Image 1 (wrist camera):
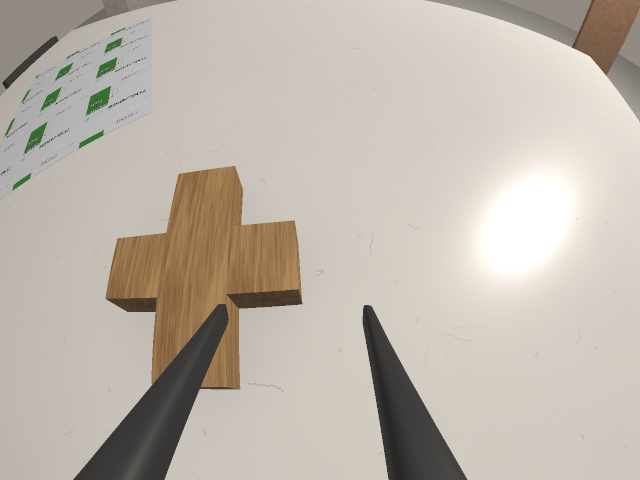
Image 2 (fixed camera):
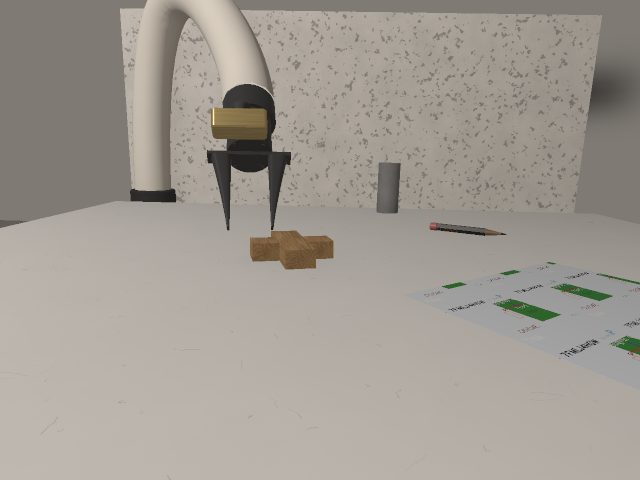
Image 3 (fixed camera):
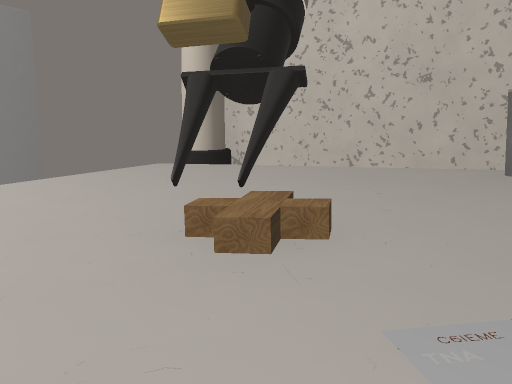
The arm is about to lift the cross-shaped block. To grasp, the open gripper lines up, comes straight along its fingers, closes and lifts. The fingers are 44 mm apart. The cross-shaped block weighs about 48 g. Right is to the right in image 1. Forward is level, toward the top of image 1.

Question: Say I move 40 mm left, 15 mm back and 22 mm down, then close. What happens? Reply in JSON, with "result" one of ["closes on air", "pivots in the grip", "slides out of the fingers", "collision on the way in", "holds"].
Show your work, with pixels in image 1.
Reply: Open fingertips: [152, 355] and [252, 365]
Their height above the table: 4 mm
Way in: clear.
The fingers overlap it by 18 mm from their tips.
Width at the pads: 29 mm
Once gripped, the pads press on it head-on.
Weight: about 48 g
Center of mass: [201, 270]
The pads can hold that.
Answer: {"result": "holds"}

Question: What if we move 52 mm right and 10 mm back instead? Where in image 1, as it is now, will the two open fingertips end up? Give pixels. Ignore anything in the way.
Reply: [389, 341] and [509, 330]

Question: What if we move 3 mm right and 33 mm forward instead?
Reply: [246, 225] and [366, 224]
